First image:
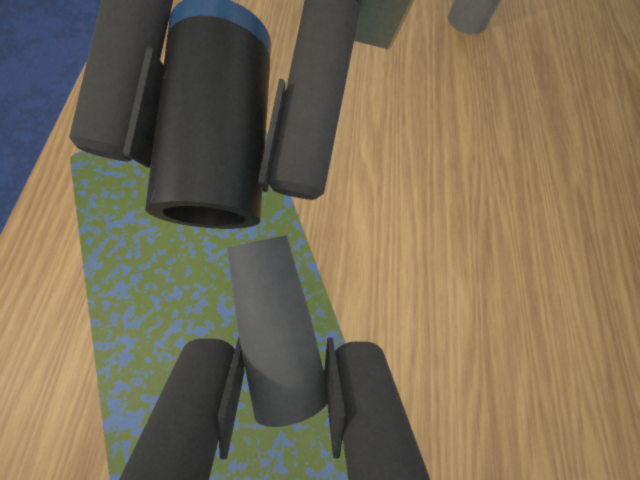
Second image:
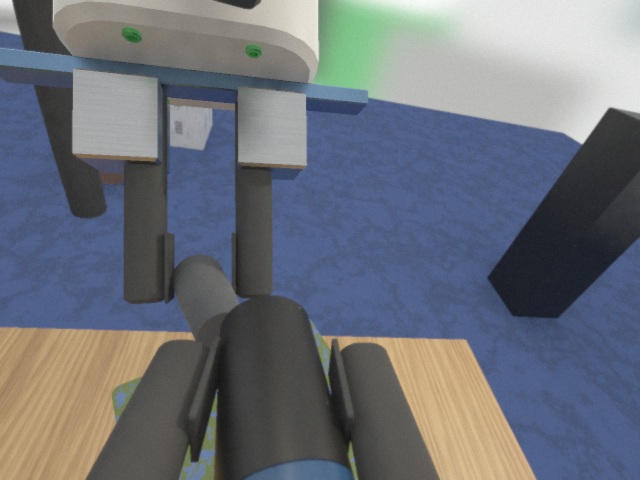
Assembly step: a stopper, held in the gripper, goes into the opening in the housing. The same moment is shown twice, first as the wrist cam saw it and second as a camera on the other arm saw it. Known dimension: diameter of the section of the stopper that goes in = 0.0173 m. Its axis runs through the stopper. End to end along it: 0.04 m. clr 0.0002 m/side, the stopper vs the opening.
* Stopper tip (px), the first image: (257, 241)
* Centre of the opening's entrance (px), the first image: (205, 217)
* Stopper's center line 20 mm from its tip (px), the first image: (274, 323)
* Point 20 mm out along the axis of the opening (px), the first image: (197, 308)
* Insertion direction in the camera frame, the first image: [0.03, -0.98, 0.18]
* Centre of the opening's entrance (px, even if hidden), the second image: (266, 330)
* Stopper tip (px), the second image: (223, 335)
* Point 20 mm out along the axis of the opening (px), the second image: (260, 286)
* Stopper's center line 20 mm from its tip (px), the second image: (208, 301)
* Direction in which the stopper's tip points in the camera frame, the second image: [0.48, 0.32, -0.82]
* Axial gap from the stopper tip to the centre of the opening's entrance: 4 mm
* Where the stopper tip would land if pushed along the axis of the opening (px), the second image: (223, 346)
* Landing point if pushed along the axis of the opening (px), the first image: (258, 224)
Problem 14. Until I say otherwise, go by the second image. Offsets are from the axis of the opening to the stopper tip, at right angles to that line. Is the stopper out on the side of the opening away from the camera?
Yes
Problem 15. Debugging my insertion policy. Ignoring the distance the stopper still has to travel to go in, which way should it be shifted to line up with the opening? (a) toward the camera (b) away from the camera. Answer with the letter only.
a
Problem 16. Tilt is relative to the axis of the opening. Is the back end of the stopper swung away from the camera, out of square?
Yes
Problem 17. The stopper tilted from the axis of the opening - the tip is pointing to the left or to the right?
Right
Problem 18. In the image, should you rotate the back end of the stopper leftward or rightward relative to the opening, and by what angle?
Rightward, 15°
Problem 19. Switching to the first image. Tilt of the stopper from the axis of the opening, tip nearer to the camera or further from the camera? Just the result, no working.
Nearer
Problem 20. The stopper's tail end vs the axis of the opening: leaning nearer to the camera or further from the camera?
Further
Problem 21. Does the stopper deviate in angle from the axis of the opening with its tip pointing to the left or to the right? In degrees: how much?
Left, 16°
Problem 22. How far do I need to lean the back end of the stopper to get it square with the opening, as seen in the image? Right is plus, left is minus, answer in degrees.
-16°
